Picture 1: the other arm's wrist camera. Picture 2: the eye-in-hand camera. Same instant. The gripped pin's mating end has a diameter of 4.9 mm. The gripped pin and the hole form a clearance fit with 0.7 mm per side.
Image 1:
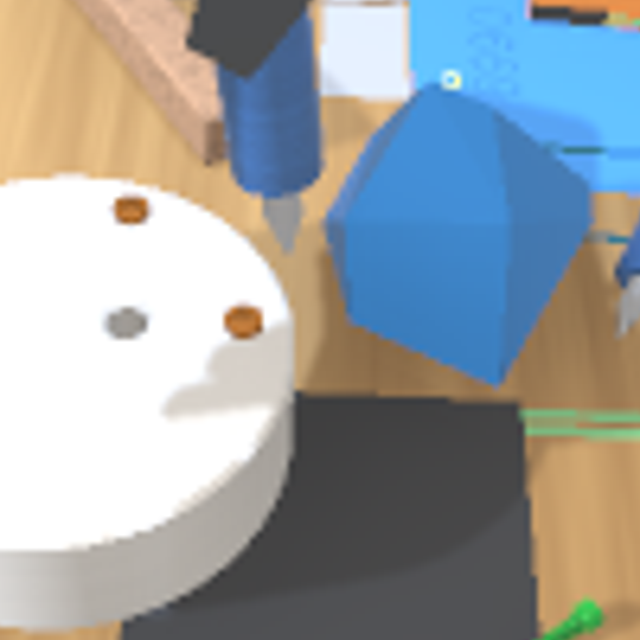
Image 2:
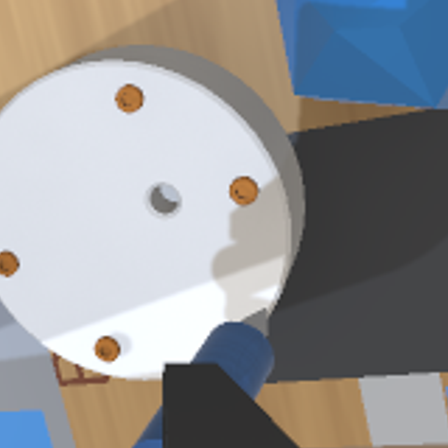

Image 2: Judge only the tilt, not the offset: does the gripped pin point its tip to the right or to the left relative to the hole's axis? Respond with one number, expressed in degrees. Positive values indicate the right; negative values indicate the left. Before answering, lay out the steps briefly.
Tip at (265, 310)
20 mm back along its center line: (232, 365)
If it were straight, that would be at (244, 360)
The difference has a component of 12.2 px to the left
At about 6.29 px/mm, that's 12.2 / 6.29 = 1.9 mm
Its rear end leans asin(1.9 / 20) = 5° that way, so its tip points to the right
Answer: 5
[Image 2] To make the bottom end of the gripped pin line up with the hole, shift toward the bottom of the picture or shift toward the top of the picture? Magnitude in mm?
Up, 7.7 mm
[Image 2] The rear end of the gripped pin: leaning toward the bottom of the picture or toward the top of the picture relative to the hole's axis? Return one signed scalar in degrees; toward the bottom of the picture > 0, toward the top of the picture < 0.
4
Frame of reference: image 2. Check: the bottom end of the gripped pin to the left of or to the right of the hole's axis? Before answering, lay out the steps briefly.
Tip at (265, 310), hole at (162, 201)
Gap along the axis ≈ 29.9 mm
Pushed straight in, it lands at (289, 251)
Its miss has a component of 129.7 px to the right
Scale that way ≈ 4.76 px/mm
Offset = 129.7 / 4.76 = 27.2 mm
Answer: Right
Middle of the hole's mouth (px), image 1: (125, 318)
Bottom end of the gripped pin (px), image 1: (288, 253)
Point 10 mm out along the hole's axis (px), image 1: (121, 272)
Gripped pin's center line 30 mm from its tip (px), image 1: (266, 73)
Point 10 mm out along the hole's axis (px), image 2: (150, 215)
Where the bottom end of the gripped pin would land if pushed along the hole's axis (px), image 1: (282, 401)
